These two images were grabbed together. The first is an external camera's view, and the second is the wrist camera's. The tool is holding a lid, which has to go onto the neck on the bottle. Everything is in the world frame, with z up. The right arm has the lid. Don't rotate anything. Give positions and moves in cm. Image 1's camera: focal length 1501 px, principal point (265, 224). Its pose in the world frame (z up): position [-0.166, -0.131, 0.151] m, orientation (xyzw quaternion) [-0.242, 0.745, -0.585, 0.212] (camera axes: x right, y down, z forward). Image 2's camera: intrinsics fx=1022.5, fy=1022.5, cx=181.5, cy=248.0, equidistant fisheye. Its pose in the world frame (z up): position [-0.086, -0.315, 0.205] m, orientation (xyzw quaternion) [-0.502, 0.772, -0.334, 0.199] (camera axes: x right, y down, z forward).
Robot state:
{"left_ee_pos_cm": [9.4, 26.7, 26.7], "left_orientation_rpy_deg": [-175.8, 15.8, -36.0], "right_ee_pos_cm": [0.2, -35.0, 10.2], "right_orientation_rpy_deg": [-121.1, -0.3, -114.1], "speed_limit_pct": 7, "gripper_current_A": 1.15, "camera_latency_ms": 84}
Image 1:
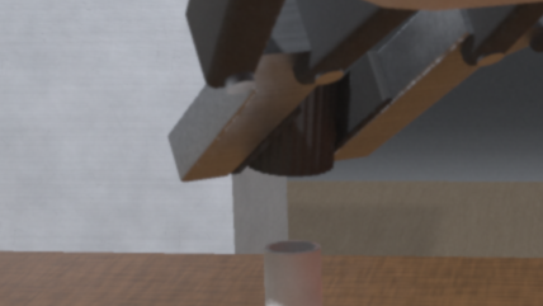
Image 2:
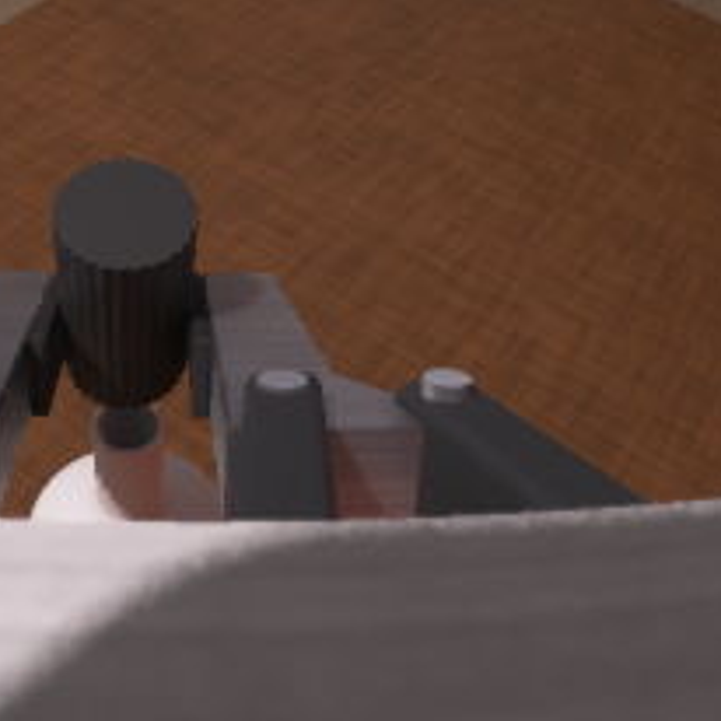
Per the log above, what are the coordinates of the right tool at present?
[0.2, -35.0, 10.2]

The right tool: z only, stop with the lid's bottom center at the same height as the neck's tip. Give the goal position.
[0.2, -35.0, 8.6]

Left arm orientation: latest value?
[-175.8, 15.8, -36.0]
